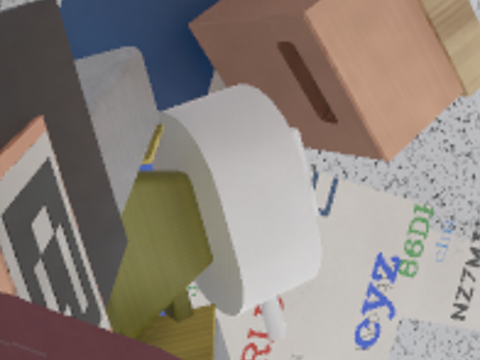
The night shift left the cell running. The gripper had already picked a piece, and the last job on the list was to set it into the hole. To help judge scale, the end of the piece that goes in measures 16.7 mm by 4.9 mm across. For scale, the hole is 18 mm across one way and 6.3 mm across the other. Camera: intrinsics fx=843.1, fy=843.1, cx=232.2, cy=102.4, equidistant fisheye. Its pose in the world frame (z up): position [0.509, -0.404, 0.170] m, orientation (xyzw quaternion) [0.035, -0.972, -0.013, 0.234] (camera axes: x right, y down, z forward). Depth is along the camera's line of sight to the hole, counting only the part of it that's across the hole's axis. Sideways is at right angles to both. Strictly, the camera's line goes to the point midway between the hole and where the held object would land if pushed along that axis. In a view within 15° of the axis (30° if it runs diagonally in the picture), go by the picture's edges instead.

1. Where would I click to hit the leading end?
(302, 170)
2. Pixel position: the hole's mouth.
(307, 83)
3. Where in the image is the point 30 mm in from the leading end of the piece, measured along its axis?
(146, 235)
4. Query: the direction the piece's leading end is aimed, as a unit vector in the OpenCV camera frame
[0.85, -0.31, 0.42]
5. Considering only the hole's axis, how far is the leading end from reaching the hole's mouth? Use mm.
12.7 mm
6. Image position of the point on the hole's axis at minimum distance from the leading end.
(256, 124)
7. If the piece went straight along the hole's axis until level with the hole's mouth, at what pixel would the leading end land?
(352, 127)
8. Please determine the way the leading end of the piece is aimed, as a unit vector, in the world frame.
[-0.93, -0.37, 0.00]
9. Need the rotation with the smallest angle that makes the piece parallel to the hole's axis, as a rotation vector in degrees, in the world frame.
[0, 0, 18]
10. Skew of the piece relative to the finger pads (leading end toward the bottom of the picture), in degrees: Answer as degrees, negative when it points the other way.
0
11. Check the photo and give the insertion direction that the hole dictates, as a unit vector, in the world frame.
[-0.77, -0.63, 0.00]
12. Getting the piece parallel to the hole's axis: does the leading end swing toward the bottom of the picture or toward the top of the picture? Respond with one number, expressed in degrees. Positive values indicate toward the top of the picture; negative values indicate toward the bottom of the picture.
+16
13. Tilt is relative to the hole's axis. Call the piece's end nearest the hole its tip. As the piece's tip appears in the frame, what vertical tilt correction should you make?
Tip tilted up
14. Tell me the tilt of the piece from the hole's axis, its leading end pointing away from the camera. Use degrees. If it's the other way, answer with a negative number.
+7
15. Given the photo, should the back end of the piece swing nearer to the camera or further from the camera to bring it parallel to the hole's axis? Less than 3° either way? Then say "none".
Further
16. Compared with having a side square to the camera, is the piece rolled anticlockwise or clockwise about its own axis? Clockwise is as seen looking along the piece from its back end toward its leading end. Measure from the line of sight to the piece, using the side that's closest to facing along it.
Clockwise
